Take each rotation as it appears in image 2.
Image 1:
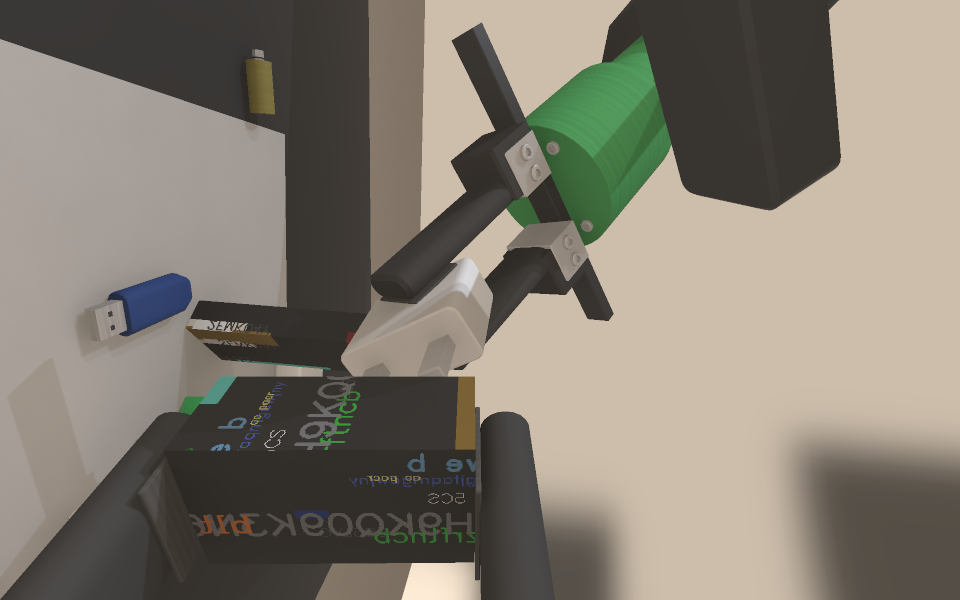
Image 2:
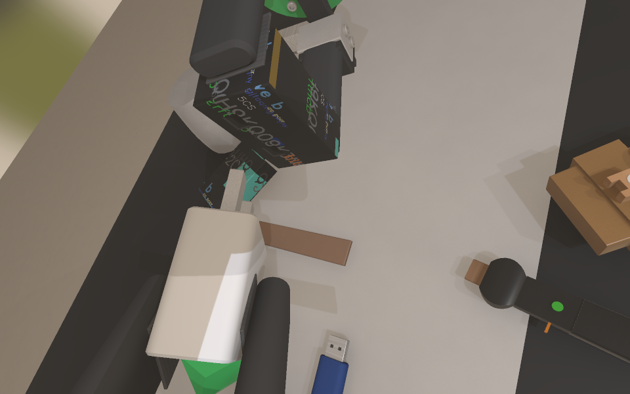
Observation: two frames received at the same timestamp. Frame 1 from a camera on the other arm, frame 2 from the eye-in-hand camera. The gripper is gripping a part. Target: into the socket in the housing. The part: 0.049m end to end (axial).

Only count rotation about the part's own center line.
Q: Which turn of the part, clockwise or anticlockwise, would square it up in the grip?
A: anticlockwise
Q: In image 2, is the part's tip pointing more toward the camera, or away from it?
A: away
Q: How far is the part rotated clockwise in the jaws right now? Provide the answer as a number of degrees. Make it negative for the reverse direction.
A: 2
